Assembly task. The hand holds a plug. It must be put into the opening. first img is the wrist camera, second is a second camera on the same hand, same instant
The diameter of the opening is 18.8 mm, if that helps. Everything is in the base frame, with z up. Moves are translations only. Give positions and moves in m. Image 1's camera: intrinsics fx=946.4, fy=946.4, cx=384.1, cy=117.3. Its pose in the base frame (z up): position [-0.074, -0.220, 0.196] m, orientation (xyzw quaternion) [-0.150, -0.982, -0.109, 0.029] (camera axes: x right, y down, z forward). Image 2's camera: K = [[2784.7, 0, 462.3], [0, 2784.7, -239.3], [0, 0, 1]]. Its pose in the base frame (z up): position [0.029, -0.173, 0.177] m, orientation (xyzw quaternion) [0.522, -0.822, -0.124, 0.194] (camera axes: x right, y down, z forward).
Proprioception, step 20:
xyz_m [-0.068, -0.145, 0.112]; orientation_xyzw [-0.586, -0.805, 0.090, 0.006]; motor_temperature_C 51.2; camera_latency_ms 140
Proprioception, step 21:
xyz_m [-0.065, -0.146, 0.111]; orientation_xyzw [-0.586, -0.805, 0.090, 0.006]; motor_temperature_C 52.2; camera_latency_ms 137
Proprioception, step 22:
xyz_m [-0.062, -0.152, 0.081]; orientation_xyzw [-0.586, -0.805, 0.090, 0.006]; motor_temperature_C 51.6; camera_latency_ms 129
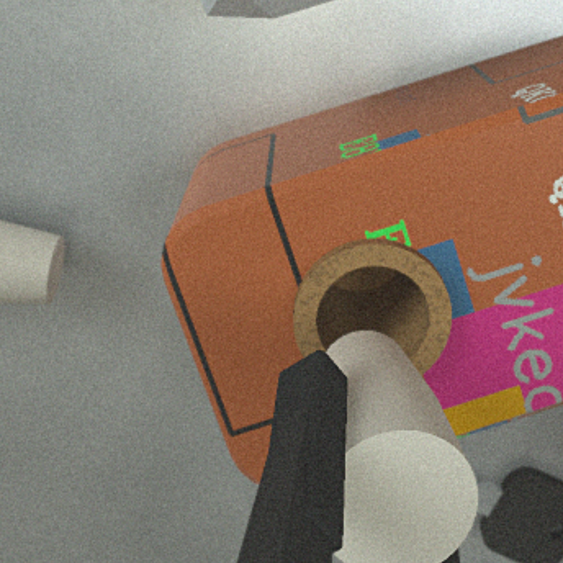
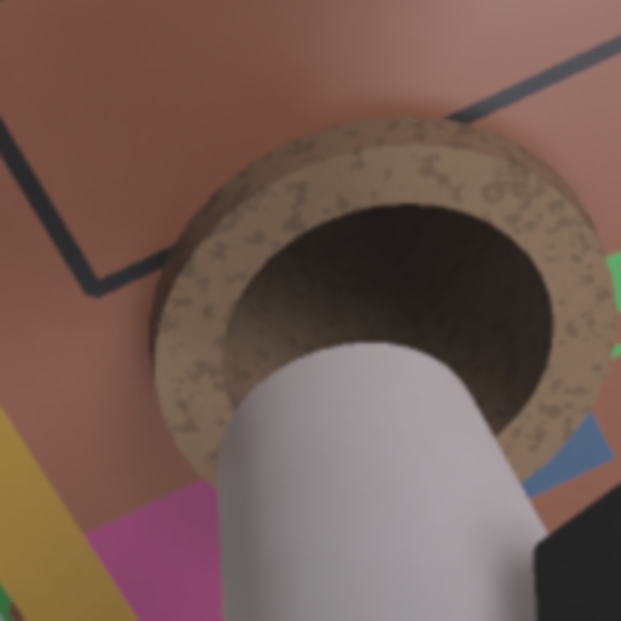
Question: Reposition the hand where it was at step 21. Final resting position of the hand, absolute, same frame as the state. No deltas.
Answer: [-0.065, -0.146, 0.111]

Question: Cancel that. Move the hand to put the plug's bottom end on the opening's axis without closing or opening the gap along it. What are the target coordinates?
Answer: [-0.065, -0.155, 0.081]

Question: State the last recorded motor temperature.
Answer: 51.6 C
